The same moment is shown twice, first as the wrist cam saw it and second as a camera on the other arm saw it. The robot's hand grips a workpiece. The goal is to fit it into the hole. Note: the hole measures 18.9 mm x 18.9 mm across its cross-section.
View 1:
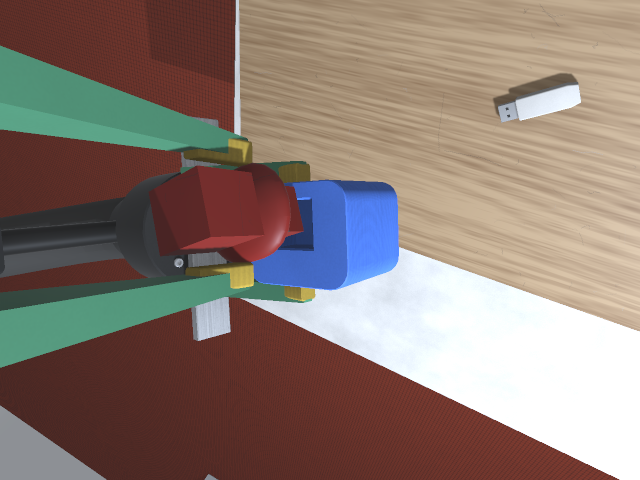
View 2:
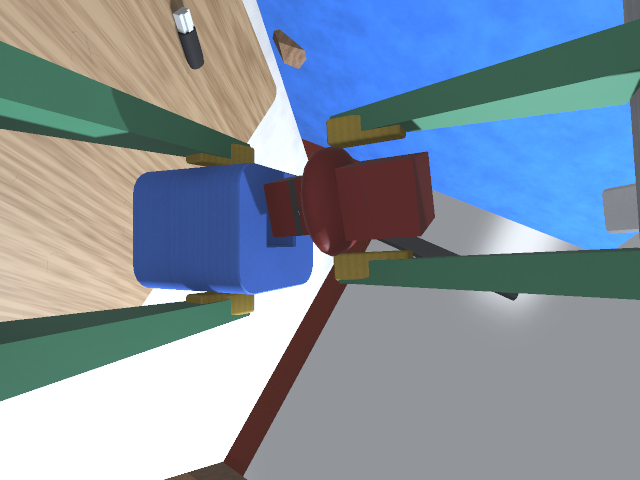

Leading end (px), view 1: (283, 215)
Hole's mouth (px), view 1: (291, 224)
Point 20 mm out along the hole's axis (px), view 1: (256, 228)
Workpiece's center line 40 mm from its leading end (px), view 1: (201, 213)
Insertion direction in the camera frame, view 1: [0.58, -0.09, 0.81]
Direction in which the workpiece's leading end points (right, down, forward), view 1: [0.58, -0.03, 0.82]
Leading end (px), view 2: (280, 206)
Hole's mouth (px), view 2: (282, 217)
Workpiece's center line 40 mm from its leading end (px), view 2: (395, 193)
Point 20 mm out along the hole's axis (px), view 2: (334, 216)
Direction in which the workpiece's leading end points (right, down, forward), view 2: [-0.91, 0.06, 0.42]
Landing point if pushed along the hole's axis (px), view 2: (277, 206)
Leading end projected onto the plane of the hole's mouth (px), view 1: (285, 215)
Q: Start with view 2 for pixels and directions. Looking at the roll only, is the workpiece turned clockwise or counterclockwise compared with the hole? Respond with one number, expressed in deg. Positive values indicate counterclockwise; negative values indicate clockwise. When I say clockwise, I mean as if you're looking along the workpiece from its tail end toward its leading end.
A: 15
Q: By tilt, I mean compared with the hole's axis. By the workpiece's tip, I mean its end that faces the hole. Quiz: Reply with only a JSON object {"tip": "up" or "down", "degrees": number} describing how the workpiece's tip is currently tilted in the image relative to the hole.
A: {"tip": "down", "degrees": 3}
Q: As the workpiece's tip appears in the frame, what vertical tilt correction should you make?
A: Tip tilted up
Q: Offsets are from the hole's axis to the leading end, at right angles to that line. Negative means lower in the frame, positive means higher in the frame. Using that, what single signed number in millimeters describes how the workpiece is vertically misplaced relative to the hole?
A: +4 mm
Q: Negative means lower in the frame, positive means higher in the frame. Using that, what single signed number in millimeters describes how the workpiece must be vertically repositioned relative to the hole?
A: -4 mm
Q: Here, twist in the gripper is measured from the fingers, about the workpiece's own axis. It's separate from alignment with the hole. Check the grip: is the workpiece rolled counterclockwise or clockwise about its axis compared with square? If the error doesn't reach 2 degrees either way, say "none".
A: Counterclockwise
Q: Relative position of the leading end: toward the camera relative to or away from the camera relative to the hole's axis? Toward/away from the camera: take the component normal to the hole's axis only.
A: Toward
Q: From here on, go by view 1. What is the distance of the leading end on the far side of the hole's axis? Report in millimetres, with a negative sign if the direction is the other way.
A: 3
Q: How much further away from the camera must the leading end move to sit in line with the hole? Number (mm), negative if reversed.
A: -3
